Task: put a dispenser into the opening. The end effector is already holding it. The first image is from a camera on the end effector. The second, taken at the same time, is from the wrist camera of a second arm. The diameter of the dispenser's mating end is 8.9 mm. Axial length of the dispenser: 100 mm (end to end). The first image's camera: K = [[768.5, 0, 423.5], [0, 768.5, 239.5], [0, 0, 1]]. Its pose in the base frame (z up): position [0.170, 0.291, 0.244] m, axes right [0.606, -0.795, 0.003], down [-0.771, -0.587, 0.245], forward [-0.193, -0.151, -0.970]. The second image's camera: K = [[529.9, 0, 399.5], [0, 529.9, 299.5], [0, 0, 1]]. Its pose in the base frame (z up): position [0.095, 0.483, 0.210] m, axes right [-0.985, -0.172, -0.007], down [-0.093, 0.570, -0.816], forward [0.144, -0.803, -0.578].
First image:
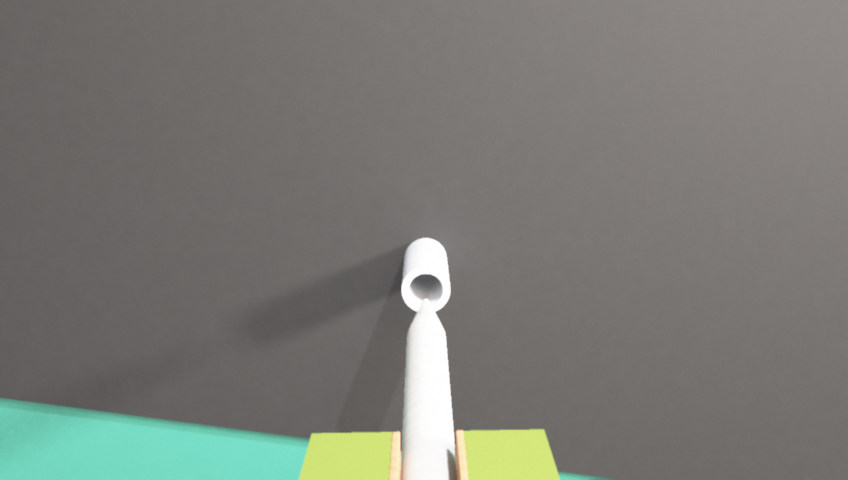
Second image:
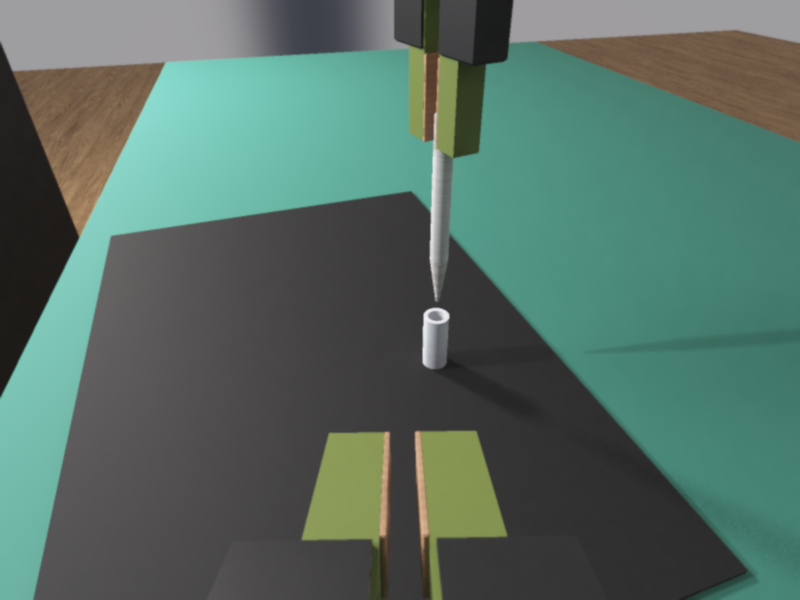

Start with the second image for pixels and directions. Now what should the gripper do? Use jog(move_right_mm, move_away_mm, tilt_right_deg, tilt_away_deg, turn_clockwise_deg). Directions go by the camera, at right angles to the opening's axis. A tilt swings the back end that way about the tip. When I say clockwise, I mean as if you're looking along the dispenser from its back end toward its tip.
jog(-0.1, 0.1, 0, 0, 0)
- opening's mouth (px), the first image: (426, 290)
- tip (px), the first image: (425, 301)
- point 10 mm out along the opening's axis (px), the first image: (426, 301)
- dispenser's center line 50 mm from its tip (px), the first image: (426, 378)
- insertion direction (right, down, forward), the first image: [0.00, -0.24, 0.97]
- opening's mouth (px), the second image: (436, 315)
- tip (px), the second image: (437, 300)
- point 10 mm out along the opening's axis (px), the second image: (437, 301)
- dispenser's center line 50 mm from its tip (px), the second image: (440, 217)
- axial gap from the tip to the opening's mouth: 10.3 mm
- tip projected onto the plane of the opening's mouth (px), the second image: (436, 315)
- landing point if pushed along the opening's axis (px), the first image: (425, 290)

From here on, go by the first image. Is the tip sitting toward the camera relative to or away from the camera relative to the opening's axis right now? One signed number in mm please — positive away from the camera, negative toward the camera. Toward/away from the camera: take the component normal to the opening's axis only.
0.1

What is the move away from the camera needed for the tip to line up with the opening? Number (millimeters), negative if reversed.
-0.1
